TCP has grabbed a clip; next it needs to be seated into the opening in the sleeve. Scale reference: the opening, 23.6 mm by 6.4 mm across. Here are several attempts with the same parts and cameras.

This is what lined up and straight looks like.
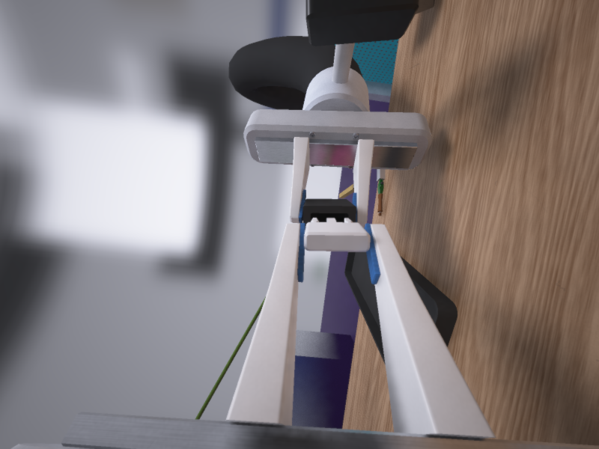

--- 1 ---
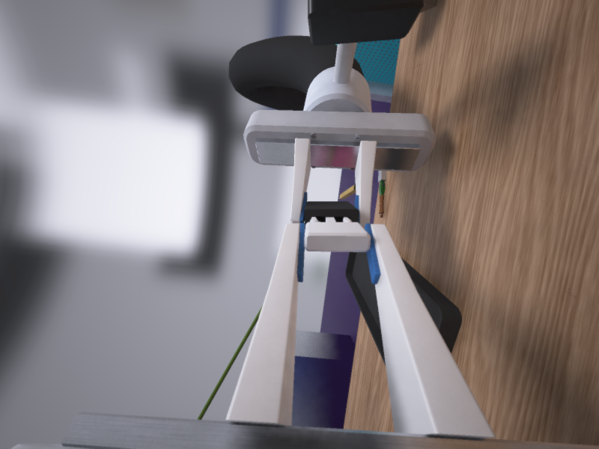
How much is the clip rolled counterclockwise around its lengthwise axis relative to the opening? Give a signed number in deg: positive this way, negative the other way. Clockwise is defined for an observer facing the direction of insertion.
0

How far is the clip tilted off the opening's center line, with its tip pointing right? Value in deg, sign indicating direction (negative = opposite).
-1

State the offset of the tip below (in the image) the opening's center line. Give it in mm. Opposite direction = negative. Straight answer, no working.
-1.9

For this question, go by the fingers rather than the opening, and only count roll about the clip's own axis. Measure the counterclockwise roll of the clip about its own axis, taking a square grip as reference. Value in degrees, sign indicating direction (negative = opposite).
0
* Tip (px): [329, 221]
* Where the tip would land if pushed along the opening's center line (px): [328, 218]
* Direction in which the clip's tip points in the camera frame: [0.05, -0.22, 0.97]

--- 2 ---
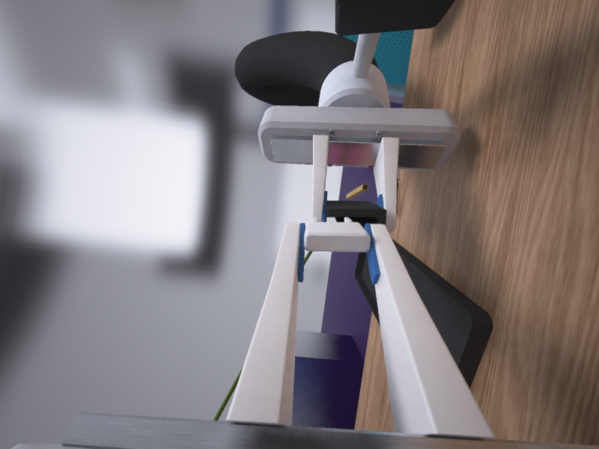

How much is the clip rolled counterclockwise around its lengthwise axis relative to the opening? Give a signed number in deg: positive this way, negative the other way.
0

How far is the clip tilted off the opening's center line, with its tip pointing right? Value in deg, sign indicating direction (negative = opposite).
0

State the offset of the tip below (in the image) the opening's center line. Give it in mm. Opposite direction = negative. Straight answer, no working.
-0.6

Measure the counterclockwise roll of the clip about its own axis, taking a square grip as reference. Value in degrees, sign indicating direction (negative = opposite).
0
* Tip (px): [330, 221]
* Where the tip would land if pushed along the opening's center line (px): [330, 220]
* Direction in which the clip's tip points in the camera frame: [0.06, -0.22, 0.97]

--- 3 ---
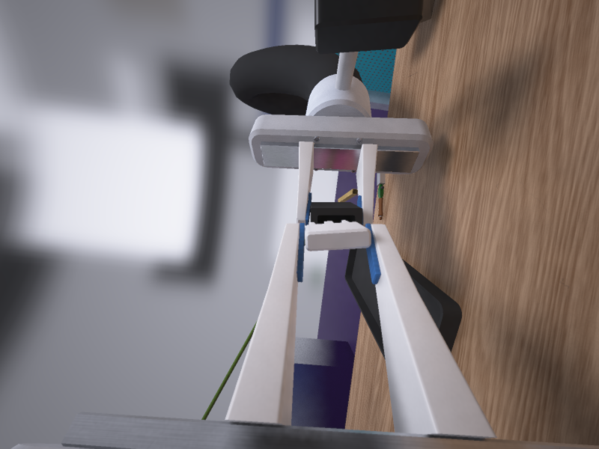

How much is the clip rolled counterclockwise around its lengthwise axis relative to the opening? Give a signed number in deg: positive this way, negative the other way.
4

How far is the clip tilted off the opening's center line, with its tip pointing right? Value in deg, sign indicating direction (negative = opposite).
-2

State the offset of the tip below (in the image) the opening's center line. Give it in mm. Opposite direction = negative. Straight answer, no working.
0.6

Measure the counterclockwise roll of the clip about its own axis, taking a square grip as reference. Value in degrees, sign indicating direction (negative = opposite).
4
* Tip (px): [328, 225]
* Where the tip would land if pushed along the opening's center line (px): [326, 221]
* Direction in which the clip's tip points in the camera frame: [0.02, -0.14, 0.99]

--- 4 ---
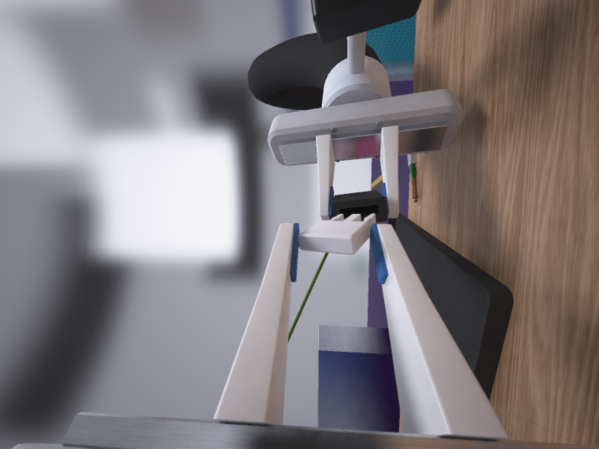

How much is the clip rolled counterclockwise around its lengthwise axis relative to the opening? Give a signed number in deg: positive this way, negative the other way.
-1

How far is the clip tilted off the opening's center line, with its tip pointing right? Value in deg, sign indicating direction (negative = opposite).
21

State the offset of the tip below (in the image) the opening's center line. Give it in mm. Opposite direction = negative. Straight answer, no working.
0.4

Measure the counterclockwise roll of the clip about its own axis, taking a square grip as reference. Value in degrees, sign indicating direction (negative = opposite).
9
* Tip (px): [357, 218]
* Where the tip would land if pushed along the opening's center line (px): [355, 212]
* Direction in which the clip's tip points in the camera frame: [0.53, -0.28, 0.80]

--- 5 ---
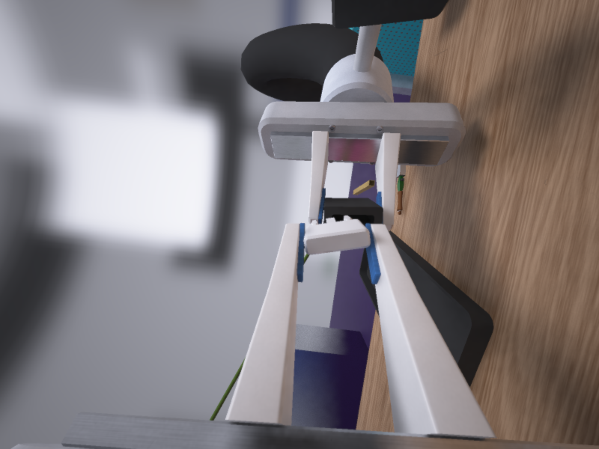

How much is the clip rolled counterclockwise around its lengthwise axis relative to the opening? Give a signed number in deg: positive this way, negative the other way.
9

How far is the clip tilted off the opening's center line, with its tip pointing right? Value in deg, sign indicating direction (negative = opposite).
-2

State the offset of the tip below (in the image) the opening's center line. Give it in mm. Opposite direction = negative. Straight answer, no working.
1.2

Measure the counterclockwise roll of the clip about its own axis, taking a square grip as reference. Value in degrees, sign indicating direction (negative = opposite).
9
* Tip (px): [330, 222]
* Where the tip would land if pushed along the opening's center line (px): [330, 221]
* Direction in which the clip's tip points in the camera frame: [0.07, -0.21, 0.98]

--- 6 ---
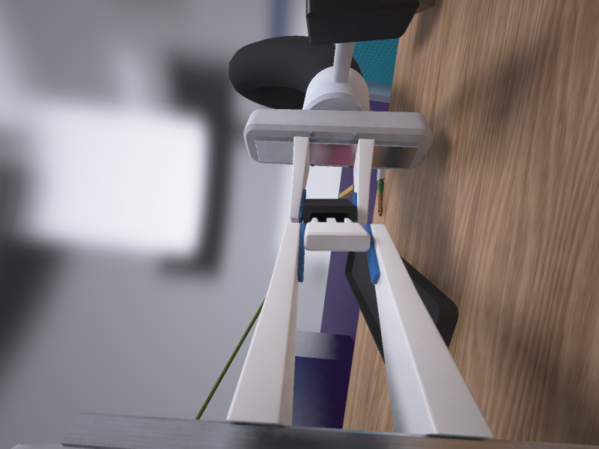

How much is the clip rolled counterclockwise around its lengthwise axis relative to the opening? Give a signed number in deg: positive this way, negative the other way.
0

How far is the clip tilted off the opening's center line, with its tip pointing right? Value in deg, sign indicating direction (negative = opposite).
0

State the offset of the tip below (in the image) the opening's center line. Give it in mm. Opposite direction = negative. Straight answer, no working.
0.4

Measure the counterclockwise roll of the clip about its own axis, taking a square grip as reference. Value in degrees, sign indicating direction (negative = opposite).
0
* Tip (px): [330, 222]
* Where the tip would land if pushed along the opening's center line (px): [329, 218]
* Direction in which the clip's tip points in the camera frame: [0.07, -0.20, 0.98]

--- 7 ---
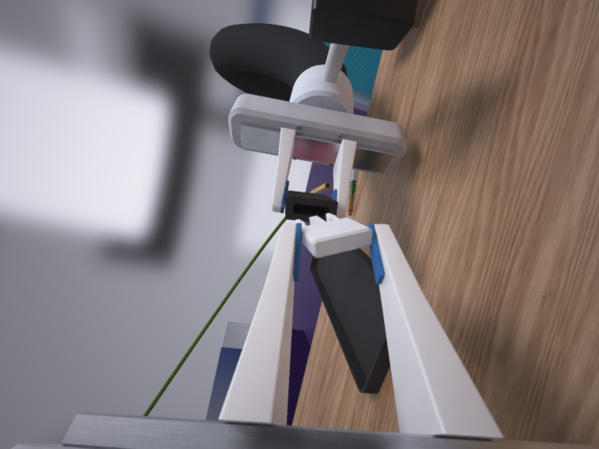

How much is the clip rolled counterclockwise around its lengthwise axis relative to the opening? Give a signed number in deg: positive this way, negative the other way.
15

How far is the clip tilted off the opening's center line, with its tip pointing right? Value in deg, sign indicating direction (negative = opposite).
-10

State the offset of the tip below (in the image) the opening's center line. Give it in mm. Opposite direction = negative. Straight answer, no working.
2.6

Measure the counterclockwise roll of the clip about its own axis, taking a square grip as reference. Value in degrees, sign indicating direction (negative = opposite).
8
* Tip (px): [313, 220]
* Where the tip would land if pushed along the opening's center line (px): [309, 214]
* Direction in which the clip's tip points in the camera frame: [-0.24, -0.24, 0.94]
